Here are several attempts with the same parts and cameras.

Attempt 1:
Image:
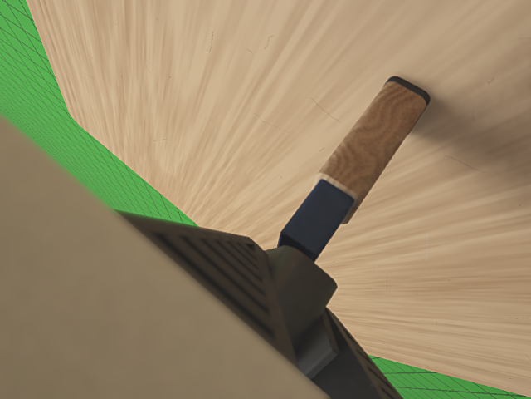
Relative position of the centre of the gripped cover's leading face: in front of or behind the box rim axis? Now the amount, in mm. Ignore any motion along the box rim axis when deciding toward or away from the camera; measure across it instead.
behind, 0.1 mm
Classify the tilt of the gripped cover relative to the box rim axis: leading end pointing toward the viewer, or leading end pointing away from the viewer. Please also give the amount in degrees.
0 degrees
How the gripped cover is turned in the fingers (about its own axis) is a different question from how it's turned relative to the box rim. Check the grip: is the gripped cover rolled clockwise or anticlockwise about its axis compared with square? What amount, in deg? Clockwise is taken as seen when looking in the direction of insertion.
0 degrees
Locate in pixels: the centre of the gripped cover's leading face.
[297, 268]
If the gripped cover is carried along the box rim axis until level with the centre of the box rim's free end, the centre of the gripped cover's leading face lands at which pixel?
[303, 259]
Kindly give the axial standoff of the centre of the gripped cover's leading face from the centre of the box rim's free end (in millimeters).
2.8 mm

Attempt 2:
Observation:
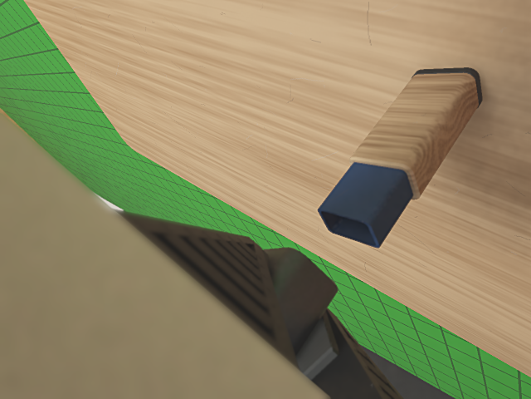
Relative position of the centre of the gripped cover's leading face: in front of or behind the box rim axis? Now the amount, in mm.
behind, 3.0 mm
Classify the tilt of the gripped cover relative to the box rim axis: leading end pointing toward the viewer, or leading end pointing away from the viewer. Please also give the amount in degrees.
0 degrees
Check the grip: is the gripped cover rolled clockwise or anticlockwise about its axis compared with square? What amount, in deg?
clockwise, 3 degrees
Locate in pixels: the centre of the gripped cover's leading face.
[298, 268]
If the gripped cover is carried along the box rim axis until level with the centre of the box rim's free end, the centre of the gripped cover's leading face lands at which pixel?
[332, 222]
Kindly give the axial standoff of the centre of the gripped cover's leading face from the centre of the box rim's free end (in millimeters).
16.1 mm

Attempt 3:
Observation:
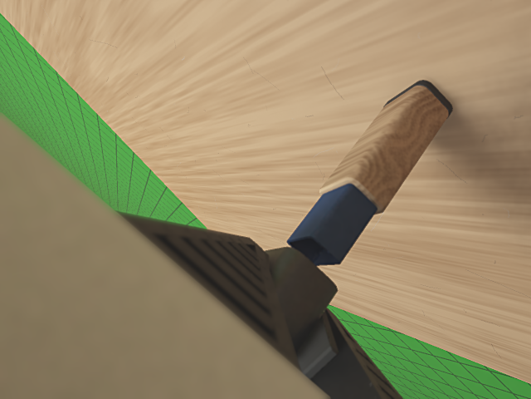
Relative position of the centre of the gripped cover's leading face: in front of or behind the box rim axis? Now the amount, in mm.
0.0 mm
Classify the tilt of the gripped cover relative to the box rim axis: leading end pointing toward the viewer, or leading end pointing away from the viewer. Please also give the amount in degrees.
0 degrees
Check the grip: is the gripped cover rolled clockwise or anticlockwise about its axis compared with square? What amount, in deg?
0 degrees
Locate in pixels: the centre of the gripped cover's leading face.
[299, 269]
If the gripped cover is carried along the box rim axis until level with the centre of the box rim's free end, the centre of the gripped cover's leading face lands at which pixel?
[311, 252]
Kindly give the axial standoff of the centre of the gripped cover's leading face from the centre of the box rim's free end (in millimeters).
5.8 mm

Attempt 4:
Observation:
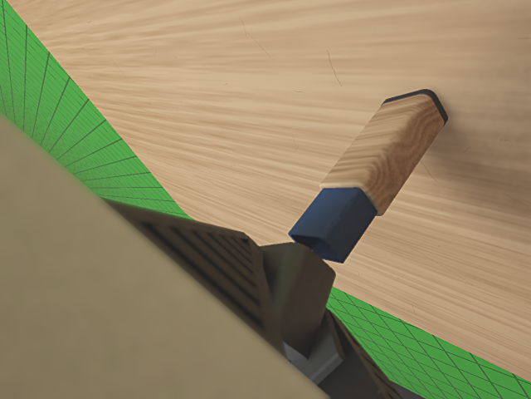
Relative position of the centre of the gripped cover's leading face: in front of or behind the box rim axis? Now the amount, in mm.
in front, 4.9 mm
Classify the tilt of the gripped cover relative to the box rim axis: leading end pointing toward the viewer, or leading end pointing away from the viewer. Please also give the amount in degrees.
away, 8 degrees
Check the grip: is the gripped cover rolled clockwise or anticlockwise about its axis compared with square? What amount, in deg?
clockwise, 15 degrees
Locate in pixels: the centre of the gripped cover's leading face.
[290, 262]
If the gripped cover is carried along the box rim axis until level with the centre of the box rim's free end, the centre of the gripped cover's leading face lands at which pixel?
[309, 236]
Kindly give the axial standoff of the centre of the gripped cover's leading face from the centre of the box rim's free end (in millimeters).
9.1 mm

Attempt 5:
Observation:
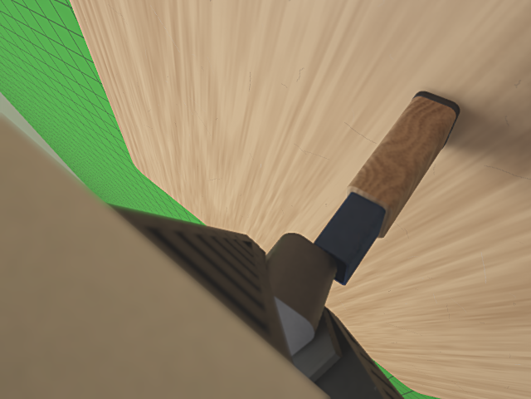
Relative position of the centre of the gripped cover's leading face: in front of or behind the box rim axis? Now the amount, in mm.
behind, 2.2 mm
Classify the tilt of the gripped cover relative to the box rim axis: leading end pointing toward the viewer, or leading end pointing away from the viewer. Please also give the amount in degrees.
away, 30 degrees
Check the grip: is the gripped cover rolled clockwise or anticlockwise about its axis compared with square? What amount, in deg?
anticlockwise, 11 degrees
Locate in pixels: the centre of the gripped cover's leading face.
[294, 269]
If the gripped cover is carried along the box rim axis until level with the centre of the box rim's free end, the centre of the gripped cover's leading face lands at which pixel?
[307, 252]
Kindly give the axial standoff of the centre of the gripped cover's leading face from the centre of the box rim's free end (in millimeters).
6.2 mm

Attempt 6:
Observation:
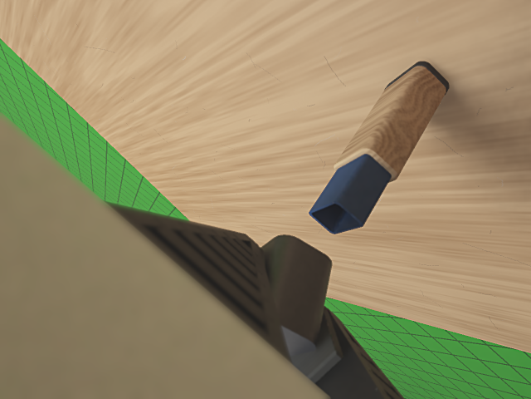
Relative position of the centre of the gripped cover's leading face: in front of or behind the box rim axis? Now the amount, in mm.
in front, 1.5 mm
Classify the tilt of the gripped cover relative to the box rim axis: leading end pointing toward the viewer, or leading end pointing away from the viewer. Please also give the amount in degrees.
away, 13 degrees
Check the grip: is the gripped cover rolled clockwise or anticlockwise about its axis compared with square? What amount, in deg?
anticlockwise, 3 degrees
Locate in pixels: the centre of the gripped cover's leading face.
[287, 261]
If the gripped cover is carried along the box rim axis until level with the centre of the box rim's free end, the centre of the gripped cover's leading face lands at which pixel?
[322, 208]
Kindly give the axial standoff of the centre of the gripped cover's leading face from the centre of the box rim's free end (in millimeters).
18.8 mm
